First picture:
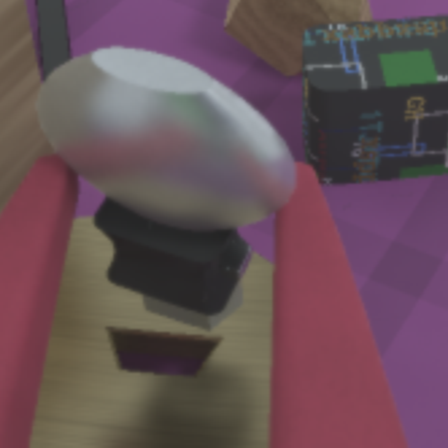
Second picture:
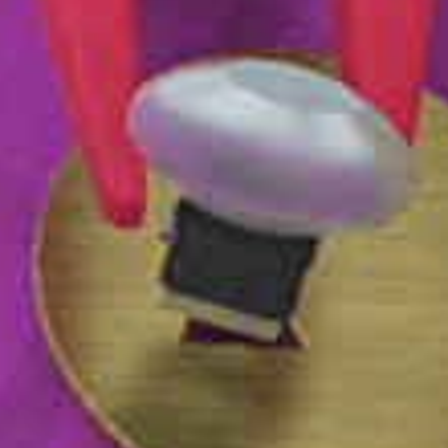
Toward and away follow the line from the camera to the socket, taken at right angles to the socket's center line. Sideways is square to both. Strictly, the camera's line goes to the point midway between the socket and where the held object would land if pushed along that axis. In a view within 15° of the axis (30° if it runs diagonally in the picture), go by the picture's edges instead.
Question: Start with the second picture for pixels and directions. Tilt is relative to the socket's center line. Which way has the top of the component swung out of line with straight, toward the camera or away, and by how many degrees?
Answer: Away from the camera, 2°
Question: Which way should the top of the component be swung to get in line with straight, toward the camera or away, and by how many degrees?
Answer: Toward the camera, 2°
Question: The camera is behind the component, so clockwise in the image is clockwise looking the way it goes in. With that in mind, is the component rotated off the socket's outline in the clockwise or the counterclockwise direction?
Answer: It's rotated off in the clockwise direction.
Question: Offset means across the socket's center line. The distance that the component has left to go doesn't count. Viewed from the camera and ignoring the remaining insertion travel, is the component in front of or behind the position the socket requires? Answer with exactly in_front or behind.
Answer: in_front
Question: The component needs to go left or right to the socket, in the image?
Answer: Right
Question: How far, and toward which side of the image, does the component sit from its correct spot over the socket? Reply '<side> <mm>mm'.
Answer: left 3.3mm
